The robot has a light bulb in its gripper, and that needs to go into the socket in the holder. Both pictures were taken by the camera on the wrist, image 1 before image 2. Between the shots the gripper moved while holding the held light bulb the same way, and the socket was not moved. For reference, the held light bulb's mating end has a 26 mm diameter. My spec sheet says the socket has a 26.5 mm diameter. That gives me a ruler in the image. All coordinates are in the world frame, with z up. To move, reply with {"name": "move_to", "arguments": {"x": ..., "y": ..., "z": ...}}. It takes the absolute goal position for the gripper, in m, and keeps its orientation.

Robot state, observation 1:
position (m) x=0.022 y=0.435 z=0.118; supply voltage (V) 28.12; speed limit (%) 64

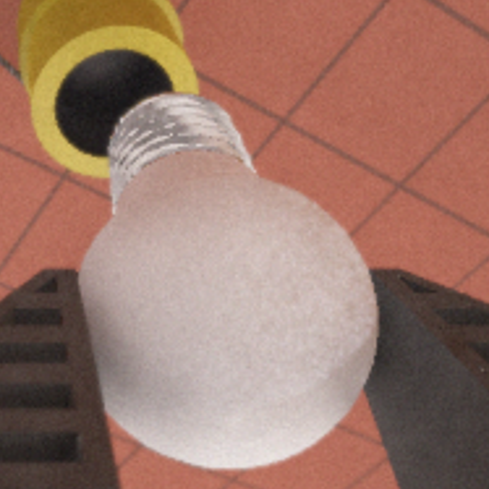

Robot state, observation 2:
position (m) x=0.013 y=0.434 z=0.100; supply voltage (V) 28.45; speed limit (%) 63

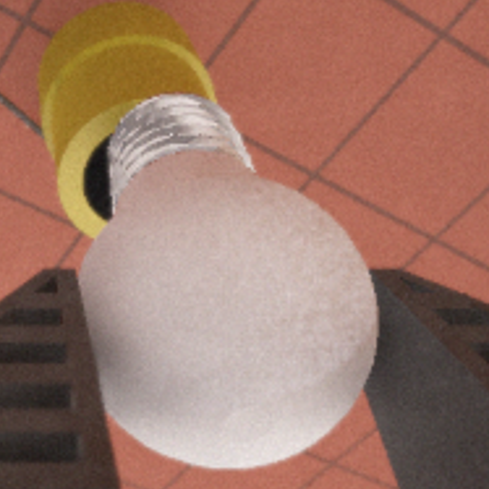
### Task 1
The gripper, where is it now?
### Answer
x=0.013 y=0.434 z=0.100
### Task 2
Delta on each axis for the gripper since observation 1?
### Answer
x=-0.009 y=-0.001 z=-0.018
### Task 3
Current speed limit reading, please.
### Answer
63%
